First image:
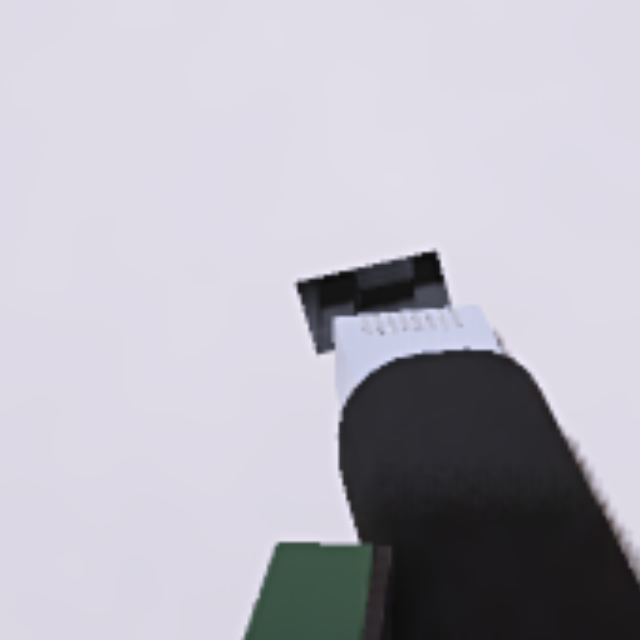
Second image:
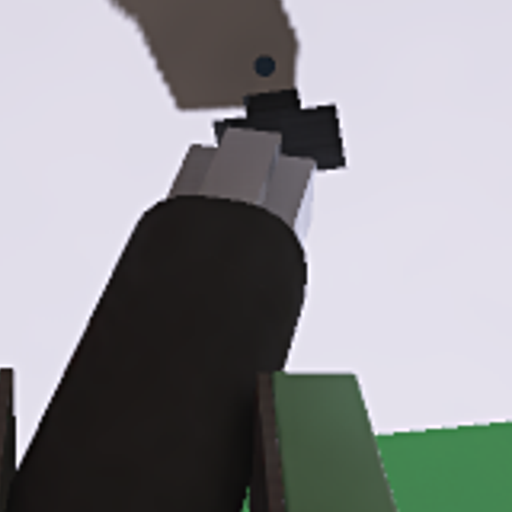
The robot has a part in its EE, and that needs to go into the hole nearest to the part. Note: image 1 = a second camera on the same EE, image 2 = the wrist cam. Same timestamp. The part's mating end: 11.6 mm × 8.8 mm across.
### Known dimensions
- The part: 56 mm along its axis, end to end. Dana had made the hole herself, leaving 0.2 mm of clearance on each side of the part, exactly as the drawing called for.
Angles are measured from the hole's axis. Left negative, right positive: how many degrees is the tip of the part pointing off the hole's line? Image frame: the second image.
8°
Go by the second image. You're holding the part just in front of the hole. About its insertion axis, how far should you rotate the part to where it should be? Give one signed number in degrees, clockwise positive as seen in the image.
-13°
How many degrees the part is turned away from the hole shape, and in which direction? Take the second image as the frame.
13° clockwise
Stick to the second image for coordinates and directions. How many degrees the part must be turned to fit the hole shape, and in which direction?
13° counterclockwise
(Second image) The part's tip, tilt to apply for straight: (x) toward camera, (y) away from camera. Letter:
y
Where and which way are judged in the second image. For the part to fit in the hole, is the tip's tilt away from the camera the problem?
No
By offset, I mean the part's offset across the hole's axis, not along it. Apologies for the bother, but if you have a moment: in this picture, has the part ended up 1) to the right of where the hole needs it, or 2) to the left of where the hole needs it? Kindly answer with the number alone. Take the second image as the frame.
2
